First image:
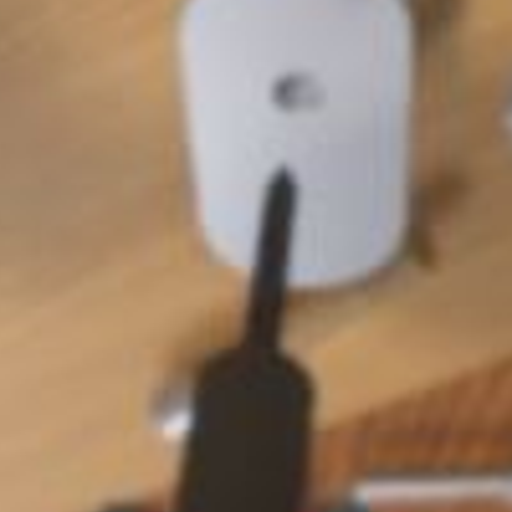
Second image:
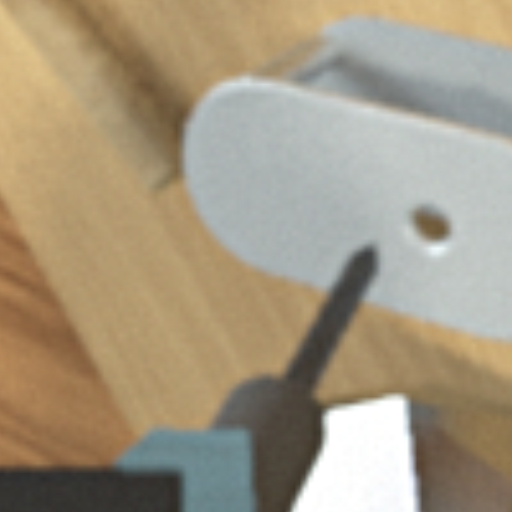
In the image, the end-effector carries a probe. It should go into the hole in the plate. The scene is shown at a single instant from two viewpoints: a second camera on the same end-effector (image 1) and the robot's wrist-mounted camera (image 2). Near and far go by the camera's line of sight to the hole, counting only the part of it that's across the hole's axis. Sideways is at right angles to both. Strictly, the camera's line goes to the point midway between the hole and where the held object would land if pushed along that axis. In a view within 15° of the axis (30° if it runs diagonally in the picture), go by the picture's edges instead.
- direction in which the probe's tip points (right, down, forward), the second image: [0.19, -0.38, 0.90]
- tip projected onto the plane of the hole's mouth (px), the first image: (288,106)
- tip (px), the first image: (285,164)
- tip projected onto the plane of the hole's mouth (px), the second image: (413,213)
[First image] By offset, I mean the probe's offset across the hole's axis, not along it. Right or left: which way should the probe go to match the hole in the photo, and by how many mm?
Right, 1.1 mm
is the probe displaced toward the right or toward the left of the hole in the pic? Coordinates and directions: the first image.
toward the left
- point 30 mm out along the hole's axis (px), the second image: (288,340)
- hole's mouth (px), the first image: (299,94)
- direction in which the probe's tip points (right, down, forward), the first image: [-0.01, -0.58, 0.81]
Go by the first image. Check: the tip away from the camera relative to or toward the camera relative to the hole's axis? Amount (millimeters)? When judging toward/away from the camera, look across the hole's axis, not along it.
away, 2.0 mm
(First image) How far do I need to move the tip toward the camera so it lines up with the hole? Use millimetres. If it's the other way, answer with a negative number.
2.0
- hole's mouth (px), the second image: (427,227)
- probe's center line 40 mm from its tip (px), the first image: (253,403)
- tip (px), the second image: (374,243)
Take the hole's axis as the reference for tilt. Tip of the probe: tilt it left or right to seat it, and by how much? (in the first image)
Left by 2°
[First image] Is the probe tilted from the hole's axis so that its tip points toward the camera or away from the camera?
away
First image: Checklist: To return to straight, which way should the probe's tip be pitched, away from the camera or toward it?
The tip should be pitched 16° toward the camera.
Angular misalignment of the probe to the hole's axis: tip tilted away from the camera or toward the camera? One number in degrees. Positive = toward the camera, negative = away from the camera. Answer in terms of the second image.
-12
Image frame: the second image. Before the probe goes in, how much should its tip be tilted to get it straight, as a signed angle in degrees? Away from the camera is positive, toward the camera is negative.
-12°
